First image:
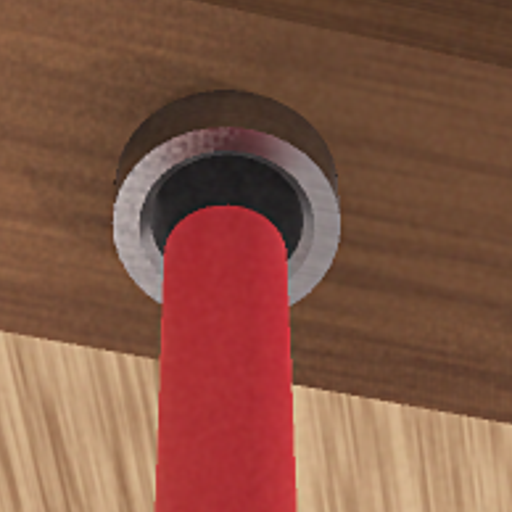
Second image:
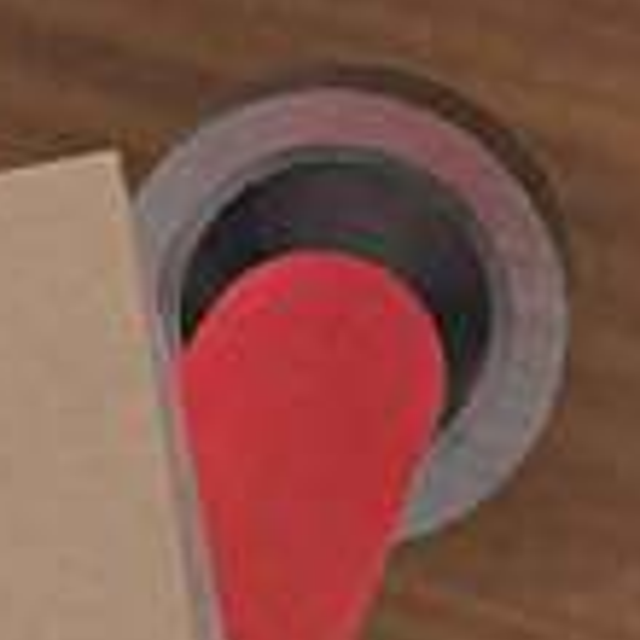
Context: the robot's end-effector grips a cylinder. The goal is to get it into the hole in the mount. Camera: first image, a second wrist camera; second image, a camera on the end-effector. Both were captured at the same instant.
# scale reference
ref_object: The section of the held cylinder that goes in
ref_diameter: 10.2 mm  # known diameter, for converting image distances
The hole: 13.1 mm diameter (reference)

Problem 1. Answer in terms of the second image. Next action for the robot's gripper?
It's lined up and straight, so slide it straight in.
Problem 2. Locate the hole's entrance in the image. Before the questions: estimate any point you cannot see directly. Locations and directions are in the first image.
(227, 227)
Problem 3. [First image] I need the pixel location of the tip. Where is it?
(225, 258)
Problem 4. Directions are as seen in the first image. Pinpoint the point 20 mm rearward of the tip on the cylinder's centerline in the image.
(225, 394)
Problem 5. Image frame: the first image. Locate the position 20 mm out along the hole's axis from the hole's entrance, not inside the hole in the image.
(227, 357)
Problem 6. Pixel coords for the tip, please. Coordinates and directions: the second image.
(319, 376)
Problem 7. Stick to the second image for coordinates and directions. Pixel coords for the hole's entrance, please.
(333, 321)
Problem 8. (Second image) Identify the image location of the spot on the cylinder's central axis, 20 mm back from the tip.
(262, 492)
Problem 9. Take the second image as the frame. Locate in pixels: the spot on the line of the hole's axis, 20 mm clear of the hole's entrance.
(279, 428)
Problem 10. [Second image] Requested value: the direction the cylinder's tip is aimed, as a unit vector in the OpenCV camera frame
[0.08, -0.11, 0.99]
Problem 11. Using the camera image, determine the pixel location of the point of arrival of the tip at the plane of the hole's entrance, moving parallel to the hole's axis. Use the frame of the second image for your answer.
(335, 342)
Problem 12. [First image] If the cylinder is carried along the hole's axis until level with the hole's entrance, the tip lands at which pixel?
(225, 218)
